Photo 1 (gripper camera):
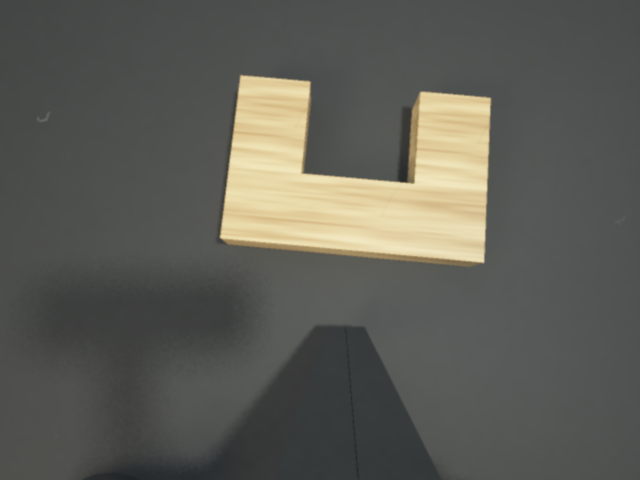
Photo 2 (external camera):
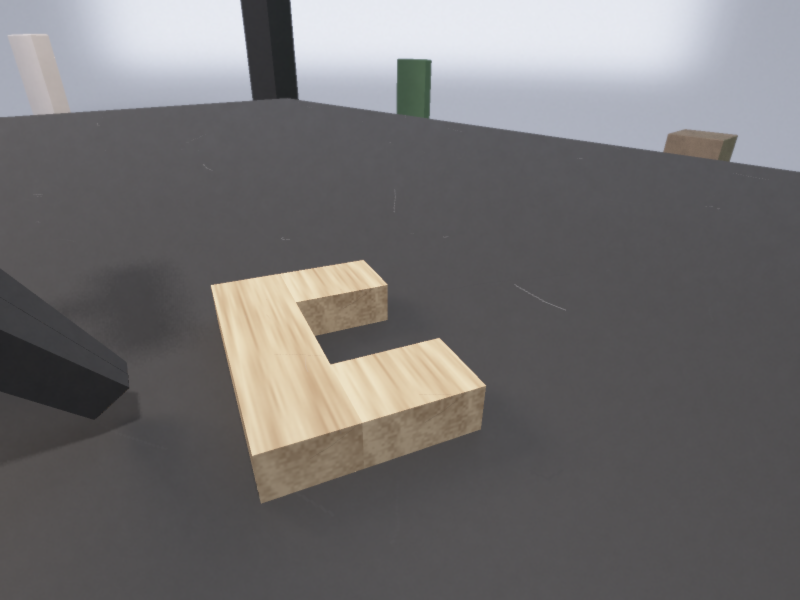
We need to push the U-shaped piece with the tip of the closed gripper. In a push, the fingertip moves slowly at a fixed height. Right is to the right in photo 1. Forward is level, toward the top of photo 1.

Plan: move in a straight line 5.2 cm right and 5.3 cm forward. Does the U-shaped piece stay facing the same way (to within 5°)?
No.

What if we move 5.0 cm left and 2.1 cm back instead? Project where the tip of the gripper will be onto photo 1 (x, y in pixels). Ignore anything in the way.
(198, 401)

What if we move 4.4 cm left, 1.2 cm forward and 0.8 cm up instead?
(215, 301)

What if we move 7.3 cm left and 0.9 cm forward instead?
(137, 313)
